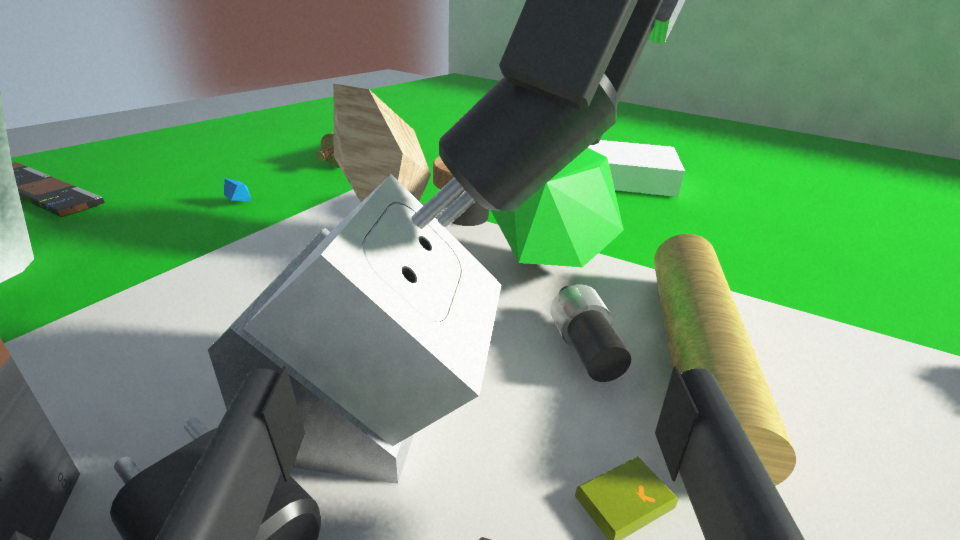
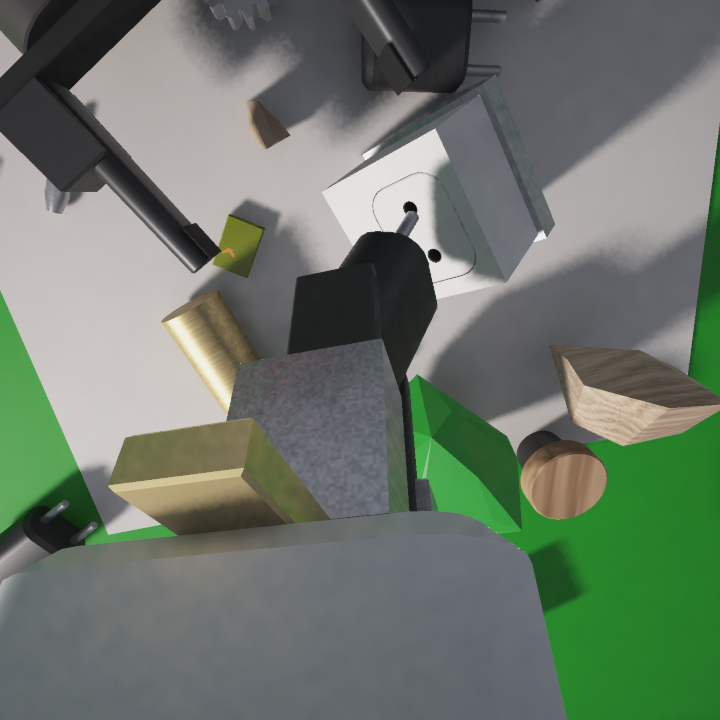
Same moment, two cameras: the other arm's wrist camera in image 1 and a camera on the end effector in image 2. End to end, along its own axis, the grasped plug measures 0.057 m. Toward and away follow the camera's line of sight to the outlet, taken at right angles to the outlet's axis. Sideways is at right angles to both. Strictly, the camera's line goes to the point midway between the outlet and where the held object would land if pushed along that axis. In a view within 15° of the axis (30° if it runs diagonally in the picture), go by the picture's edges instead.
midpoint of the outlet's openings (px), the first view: (417, 258)
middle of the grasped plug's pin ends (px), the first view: (429, 223)
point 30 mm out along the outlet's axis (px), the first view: (492, 197)
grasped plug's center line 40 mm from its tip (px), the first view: (538, 123)
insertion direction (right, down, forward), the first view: [-0.72, 0.53, 0.44]
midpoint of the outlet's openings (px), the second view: (422, 232)
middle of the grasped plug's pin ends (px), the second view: (418, 240)
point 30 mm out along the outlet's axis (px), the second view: (380, 275)
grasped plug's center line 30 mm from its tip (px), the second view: (383, 302)
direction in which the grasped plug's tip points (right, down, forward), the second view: [0.42, -0.75, 0.51]
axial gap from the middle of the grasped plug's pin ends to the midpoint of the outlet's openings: 11.7 mm
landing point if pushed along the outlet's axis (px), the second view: (434, 224)
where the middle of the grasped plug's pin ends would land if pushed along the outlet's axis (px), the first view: (402, 246)

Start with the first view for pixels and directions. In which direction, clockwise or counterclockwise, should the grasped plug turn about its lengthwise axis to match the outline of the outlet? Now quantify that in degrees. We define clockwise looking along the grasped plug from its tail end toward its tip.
counterclockwise, 23 degrees

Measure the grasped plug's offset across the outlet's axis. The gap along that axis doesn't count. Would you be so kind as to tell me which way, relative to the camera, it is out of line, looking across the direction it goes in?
Toward the camera

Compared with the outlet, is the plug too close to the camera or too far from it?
Too close

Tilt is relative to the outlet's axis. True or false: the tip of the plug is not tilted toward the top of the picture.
True

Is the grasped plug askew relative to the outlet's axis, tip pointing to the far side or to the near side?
near side

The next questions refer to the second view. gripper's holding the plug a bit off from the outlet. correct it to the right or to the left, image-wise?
to the left
